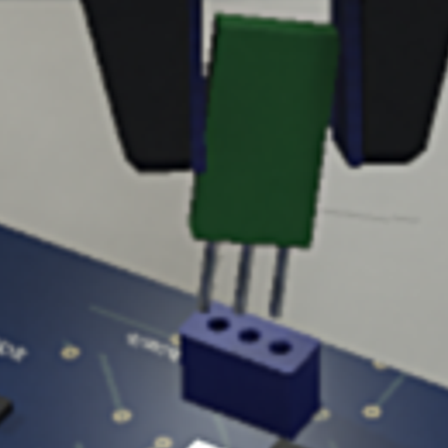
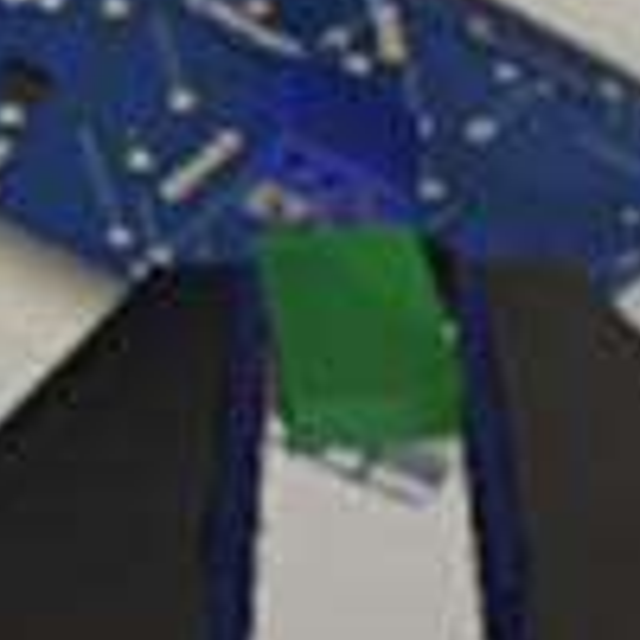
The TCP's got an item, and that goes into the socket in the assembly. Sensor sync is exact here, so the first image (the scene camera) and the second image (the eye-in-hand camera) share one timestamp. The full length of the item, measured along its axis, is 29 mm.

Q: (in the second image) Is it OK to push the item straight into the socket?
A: Not yet. Tilt the item's back end 9 degrees to the left and 19 degrees further from the camera, pivoting on its tip. Turn it 37 degrees clockwise, as seen from its back end. Shift the item 0.9 mm to the right and 0.6 mm further from the camera. Then guide it straight in.
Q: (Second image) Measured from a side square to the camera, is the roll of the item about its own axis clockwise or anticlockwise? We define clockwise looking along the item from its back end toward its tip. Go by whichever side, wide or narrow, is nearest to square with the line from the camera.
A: clockwise
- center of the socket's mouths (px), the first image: [249, 335]
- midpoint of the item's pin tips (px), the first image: [239, 313]
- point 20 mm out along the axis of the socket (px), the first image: [244, 171]
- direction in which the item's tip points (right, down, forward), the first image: [-0.16, 0.93, 0.33]
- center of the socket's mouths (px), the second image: [333, 183]
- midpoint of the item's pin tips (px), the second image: [320, 200]
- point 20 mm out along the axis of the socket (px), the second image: [319, 387]
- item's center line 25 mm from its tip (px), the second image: [367, 386]
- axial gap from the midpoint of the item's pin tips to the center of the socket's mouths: 2.3 mm
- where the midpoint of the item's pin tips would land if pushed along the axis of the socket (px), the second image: [321, 177]
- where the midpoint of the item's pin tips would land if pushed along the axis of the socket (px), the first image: [239, 332]
